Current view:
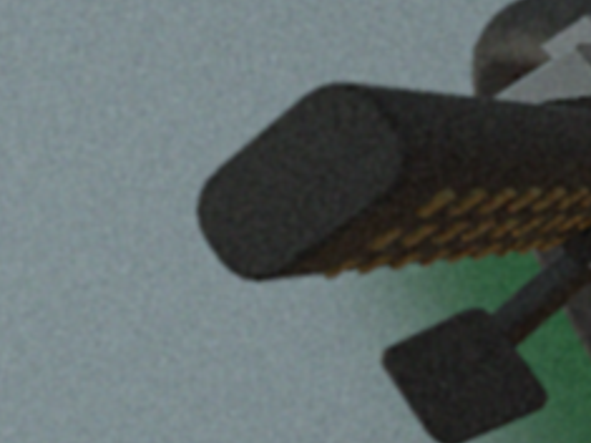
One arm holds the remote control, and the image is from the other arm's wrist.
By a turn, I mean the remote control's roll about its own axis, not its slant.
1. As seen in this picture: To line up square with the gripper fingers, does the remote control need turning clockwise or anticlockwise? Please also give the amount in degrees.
Clockwise, 3 degrees
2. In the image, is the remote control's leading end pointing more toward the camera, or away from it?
Toward
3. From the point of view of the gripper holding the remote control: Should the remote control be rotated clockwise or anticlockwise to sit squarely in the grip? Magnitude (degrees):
Anticlockwise, 3 degrees
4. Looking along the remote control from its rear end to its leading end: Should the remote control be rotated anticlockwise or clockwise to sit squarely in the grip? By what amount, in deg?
Anticlockwise, 3 degrees
